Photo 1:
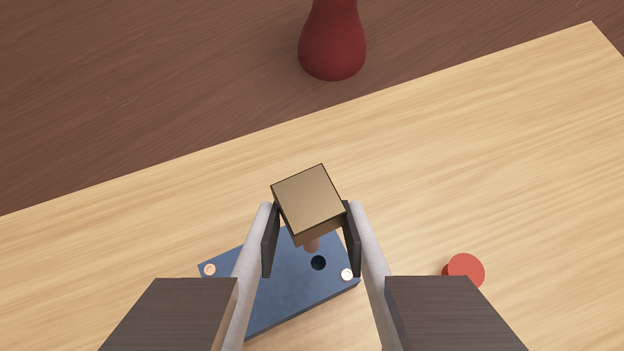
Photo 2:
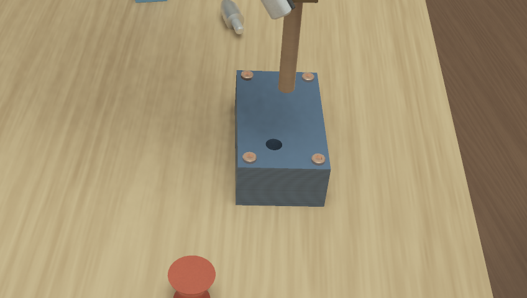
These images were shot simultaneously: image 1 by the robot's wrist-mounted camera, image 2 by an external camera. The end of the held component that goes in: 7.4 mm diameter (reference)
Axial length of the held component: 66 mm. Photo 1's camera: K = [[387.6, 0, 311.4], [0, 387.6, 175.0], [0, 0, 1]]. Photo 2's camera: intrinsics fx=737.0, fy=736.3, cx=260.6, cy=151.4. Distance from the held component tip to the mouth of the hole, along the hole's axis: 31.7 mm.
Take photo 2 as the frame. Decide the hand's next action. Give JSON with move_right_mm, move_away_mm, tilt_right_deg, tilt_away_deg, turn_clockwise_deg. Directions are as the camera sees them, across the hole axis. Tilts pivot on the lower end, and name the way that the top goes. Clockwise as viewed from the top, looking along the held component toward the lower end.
{"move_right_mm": -2.9, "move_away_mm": -3.0, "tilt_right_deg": 1, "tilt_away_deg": -1, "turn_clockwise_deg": 0}
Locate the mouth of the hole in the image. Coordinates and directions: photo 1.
[318, 262]
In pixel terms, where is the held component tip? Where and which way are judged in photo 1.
[311, 245]
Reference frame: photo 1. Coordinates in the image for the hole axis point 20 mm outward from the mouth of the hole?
[318, 254]
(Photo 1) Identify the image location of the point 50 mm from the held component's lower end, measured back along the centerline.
[309, 213]
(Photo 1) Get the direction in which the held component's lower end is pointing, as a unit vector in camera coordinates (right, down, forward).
[0.01, 0.38, 0.93]
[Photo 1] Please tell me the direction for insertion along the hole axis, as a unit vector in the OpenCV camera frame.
[0.00, 0.39, 0.92]
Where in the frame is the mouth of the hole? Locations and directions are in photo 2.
[273, 144]
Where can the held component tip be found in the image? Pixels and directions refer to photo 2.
[286, 89]
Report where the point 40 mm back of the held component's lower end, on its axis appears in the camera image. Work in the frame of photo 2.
[293, 12]
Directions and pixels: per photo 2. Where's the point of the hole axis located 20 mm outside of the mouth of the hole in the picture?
[277, 112]
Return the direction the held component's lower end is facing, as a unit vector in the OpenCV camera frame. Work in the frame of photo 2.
[-0.05, 0.74, 0.68]
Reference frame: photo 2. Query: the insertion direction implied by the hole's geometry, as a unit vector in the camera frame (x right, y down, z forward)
[-0.06, 0.72, 0.69]
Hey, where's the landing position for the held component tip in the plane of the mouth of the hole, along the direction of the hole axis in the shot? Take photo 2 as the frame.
[280, 140]
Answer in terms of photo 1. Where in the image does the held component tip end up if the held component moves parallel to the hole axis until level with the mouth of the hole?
[311, 259]
